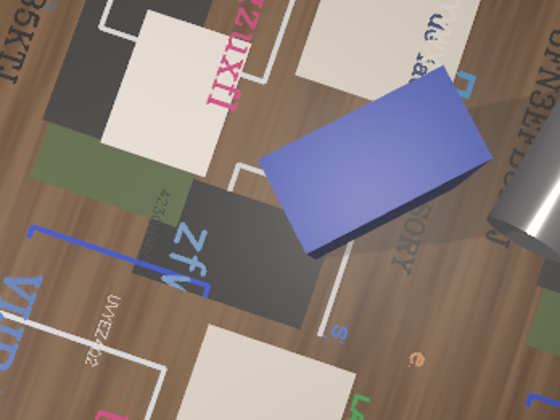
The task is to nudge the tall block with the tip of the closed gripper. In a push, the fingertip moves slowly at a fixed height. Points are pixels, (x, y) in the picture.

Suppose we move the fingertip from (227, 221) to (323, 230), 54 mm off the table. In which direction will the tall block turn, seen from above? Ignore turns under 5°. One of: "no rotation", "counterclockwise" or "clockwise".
counterclockwise
